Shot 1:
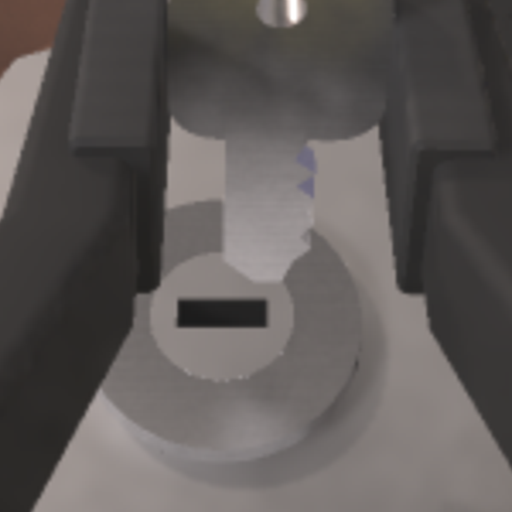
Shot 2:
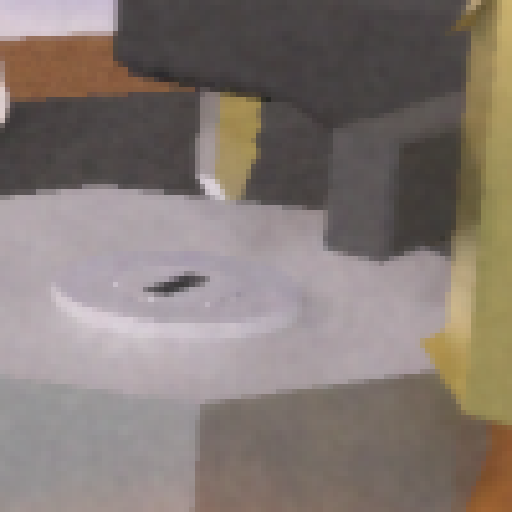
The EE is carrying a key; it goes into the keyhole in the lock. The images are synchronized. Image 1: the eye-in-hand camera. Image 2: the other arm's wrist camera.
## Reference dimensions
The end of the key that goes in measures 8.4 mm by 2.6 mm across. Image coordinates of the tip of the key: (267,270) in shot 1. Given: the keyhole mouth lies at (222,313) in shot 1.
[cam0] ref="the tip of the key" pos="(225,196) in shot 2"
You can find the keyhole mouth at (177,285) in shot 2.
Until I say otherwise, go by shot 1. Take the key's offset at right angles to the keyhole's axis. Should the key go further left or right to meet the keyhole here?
left

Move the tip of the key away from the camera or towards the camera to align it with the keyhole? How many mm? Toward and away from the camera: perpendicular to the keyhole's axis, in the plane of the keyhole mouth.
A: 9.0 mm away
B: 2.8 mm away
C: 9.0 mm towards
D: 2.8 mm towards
B

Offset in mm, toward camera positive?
2.8 mm

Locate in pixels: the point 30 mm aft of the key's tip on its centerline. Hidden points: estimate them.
(278,29)

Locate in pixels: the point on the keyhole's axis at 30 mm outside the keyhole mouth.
(223,92)

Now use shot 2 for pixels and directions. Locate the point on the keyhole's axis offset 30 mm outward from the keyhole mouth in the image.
(191,26)

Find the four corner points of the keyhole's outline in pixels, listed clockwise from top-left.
(141,290), (189,273), (213,279), (165,296)

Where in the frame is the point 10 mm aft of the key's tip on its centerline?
(231,110)

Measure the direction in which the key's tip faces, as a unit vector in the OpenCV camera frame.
[-0.01, 0.96, 0.27]

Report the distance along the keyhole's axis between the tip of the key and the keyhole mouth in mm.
10.2 mm

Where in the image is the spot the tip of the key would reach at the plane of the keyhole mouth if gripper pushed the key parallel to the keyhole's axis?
(220,282)

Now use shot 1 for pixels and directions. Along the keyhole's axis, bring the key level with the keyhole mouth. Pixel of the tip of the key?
(264,339)

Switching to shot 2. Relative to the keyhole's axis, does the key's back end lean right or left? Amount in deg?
Right, 1°
